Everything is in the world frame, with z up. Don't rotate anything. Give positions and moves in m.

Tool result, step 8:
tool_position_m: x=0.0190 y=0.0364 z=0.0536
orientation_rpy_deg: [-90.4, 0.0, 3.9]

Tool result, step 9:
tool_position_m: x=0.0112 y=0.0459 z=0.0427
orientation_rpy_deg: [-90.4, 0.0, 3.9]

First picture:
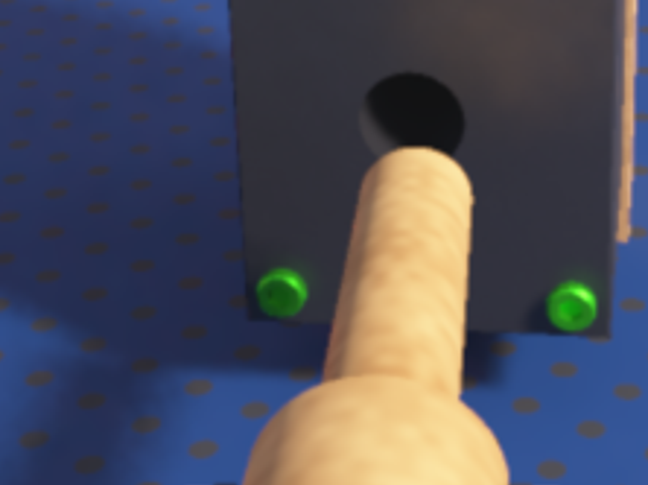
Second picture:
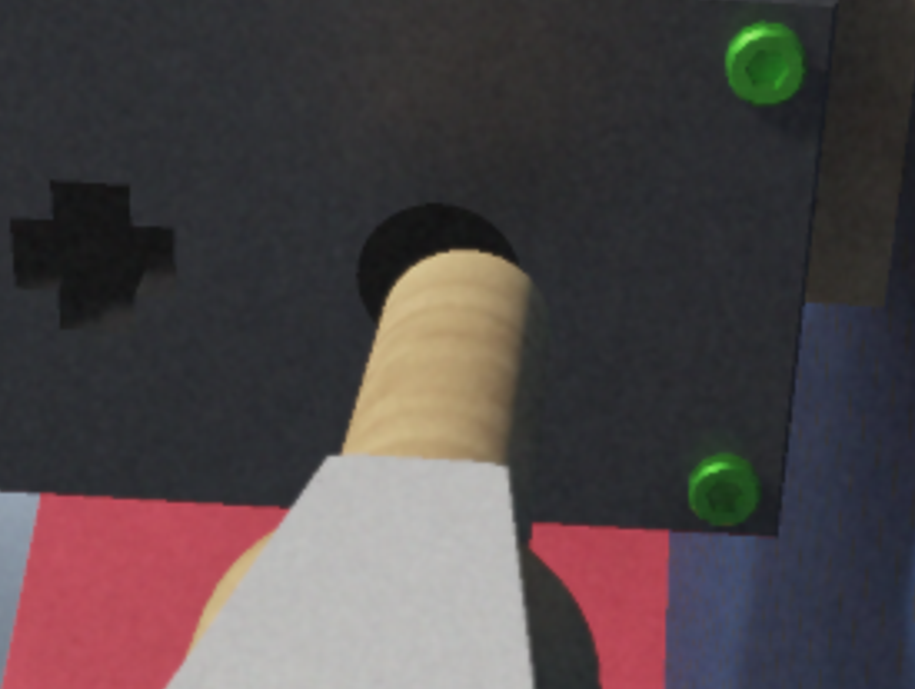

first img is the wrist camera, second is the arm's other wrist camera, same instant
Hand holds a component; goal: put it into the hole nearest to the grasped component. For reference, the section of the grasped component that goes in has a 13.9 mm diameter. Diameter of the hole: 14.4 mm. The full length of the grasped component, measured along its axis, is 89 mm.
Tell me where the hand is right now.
x=0.0112 y=0.0459 z=0.0427

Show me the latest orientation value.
[-90.4, 0.0, 3.9]
